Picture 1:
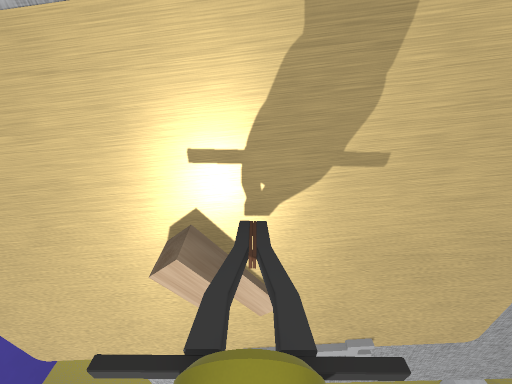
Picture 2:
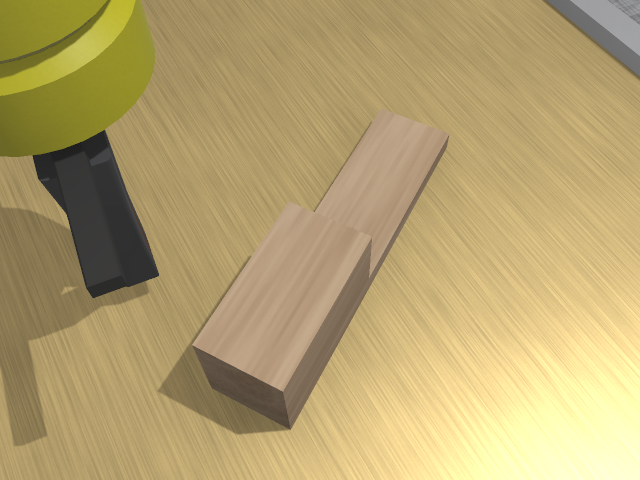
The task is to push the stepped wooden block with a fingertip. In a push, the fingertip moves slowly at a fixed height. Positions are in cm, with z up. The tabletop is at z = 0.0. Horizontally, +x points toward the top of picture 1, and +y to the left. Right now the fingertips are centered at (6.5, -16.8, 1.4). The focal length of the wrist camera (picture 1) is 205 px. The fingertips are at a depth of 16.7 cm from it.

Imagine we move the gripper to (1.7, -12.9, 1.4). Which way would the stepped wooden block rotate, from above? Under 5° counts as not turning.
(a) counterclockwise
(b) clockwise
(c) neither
a

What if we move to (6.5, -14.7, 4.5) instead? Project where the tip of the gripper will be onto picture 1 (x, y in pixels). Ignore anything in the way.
(222, 256)

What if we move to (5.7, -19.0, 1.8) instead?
(280, 237)

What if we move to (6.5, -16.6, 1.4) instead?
(250, 226)
